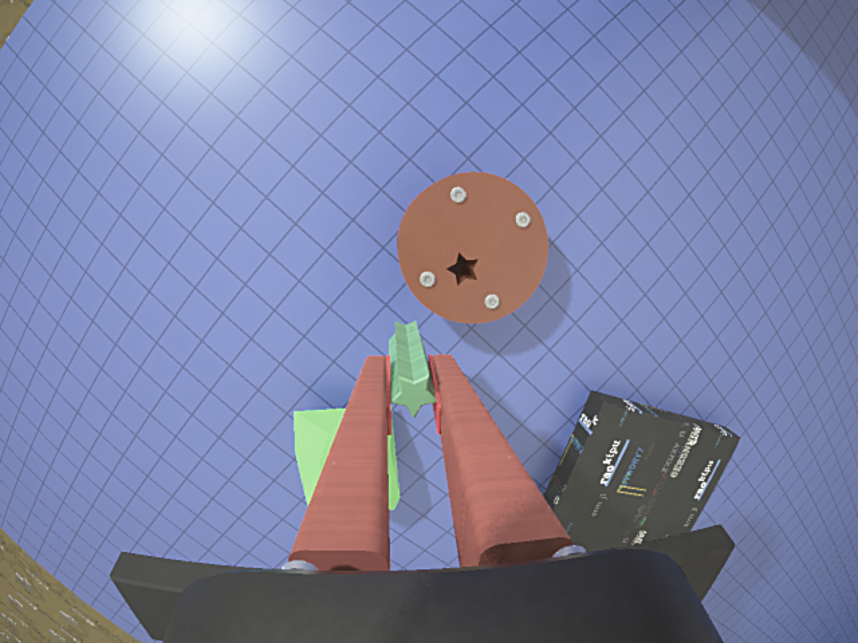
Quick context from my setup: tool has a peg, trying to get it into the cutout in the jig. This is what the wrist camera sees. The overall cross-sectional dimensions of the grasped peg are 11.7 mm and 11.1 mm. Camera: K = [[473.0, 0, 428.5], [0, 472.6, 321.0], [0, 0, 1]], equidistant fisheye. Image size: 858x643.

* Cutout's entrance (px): (463, 269)
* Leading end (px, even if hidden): (405, 334)
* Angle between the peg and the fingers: 9 degrees
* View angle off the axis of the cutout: 11 degrees
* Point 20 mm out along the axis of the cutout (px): (472, 276)
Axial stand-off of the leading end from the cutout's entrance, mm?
Hard to tell from nearly end-on: roughly 5 to 23 mm. A side view would settle it.
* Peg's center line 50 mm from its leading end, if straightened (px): (412, 386)
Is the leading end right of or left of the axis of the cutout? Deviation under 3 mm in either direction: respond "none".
Left
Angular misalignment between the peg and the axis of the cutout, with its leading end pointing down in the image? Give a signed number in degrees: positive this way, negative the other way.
0
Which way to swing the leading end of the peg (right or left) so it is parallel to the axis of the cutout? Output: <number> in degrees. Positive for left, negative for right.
0
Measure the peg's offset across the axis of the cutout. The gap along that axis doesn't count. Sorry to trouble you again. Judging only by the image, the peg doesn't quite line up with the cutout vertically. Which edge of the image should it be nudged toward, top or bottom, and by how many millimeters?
Top, 20 mm
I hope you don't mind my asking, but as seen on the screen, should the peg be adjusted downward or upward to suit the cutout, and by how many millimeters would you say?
Upward, 20 mm
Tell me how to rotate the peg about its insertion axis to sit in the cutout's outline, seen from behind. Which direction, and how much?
Clockwise, 20 degrees
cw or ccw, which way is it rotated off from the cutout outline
ccw
